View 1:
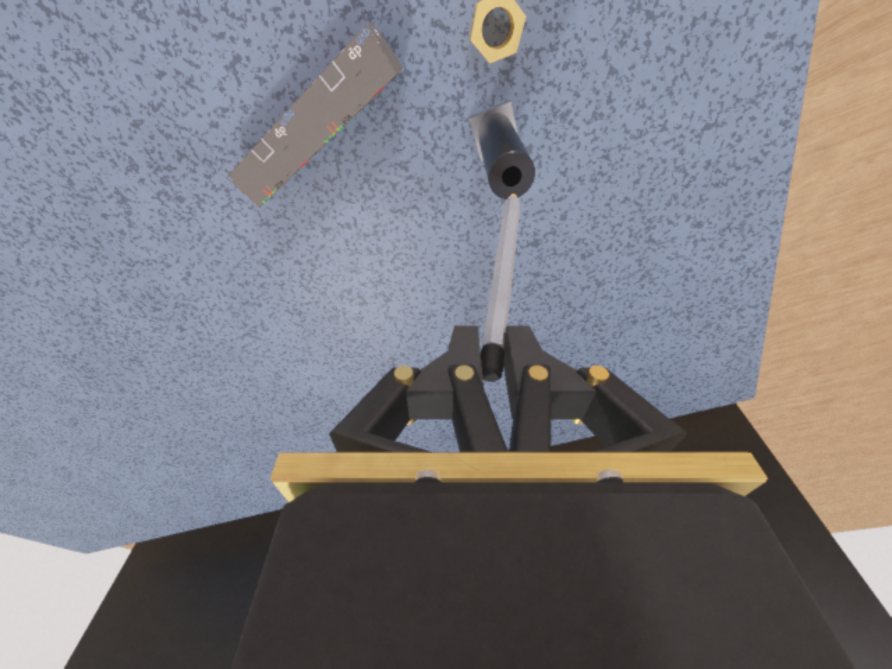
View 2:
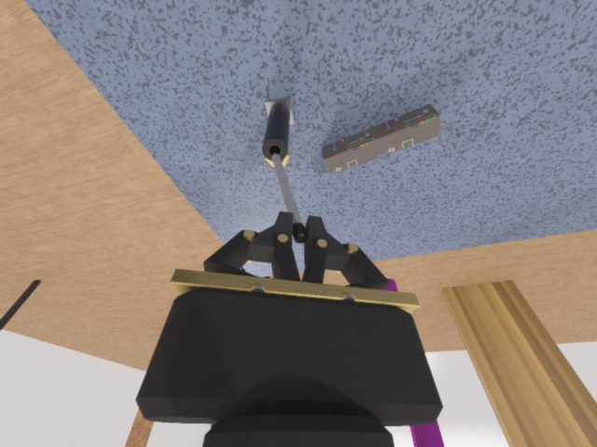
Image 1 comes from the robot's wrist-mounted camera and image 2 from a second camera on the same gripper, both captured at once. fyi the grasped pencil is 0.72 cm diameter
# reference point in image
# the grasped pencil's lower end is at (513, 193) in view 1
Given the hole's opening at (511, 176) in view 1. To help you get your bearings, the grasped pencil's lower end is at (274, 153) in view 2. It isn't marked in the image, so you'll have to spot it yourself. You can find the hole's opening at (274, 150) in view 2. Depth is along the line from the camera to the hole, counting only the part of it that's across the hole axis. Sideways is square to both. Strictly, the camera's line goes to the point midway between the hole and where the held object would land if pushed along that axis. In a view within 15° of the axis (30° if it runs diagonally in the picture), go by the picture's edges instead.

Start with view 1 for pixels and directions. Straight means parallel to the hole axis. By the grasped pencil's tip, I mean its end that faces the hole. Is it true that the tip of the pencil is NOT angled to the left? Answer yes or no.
yes
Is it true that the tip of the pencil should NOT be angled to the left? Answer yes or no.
no
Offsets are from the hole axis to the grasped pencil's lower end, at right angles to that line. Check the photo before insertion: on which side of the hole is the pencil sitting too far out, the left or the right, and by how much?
The left, 2 mm
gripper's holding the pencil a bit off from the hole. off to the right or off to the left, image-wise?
to the left
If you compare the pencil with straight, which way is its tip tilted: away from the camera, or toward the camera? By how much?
Toward the camera, 2 degrees
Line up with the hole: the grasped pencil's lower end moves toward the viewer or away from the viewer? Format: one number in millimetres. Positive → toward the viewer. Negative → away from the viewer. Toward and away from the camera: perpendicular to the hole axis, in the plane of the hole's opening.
3
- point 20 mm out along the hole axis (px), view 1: (518, 193)
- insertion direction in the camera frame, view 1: [0.00, -0.69, 0.73]
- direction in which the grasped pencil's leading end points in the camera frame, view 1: [0.19, -0.76, 0.62]
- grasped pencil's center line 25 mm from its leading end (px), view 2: (279, 167)
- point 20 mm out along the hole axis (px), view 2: (273, 163)
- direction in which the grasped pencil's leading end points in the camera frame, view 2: [-0.21, -0.65, 0.73]
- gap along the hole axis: 11 mm
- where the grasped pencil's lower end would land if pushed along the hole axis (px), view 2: (275, 146)
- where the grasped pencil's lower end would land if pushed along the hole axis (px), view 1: (510, 184)
